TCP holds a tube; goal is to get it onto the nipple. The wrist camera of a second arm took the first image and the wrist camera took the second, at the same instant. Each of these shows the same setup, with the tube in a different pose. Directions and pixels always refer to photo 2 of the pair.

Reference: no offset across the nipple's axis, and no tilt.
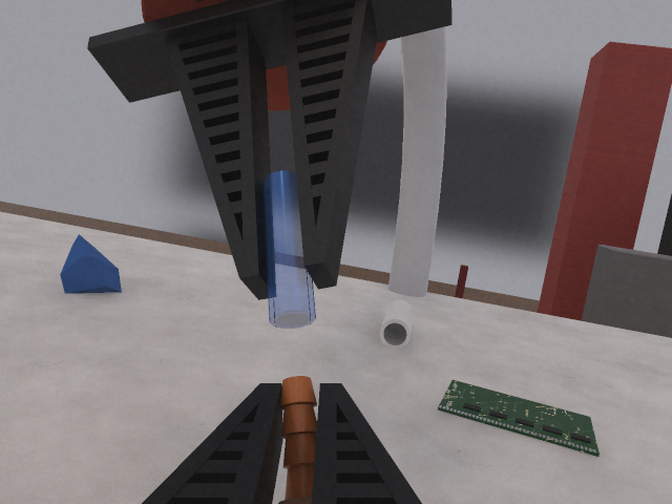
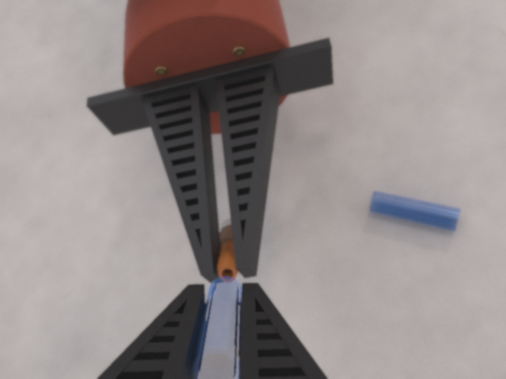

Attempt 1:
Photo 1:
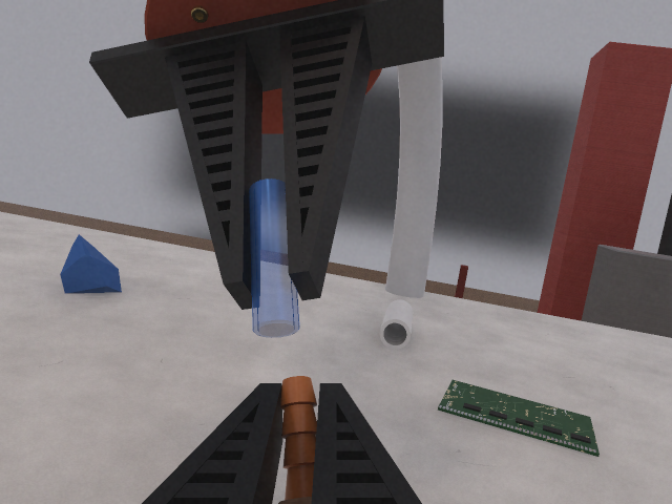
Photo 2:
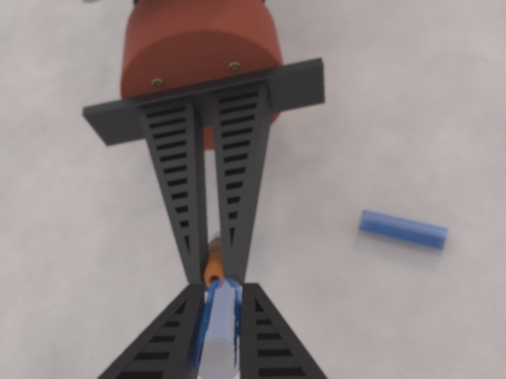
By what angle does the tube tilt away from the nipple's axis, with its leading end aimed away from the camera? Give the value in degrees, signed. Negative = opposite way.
0.0

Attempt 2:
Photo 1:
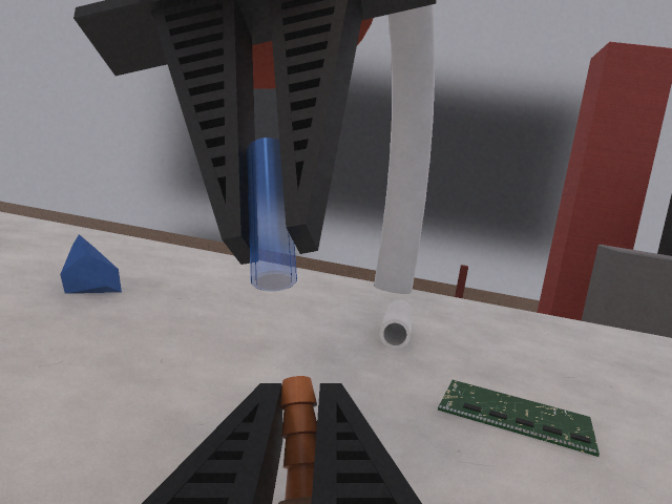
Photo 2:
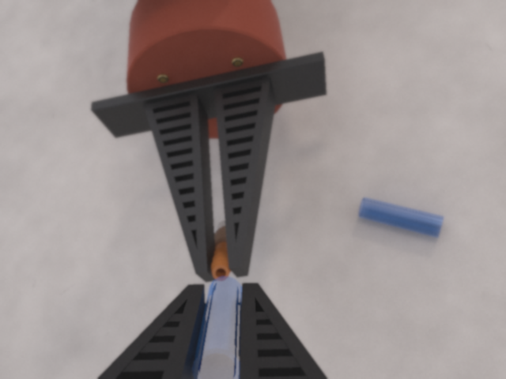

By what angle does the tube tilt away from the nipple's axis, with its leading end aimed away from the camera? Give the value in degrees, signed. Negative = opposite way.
0.0

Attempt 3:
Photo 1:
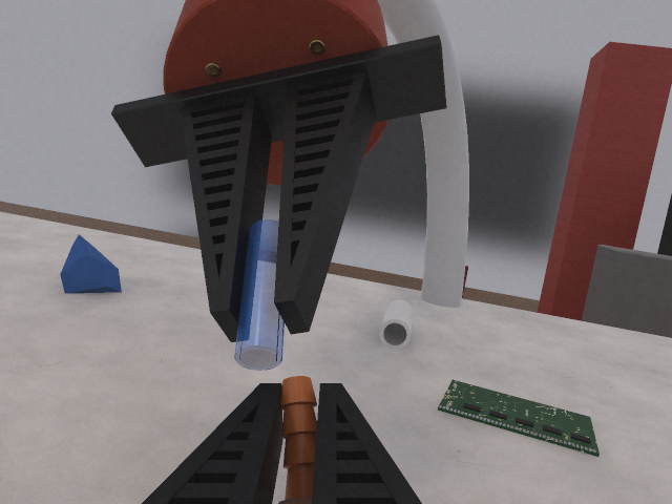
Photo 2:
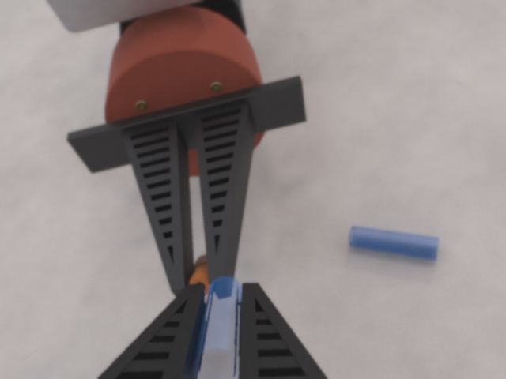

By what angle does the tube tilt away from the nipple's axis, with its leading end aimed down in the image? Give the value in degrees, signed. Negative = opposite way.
-13.0
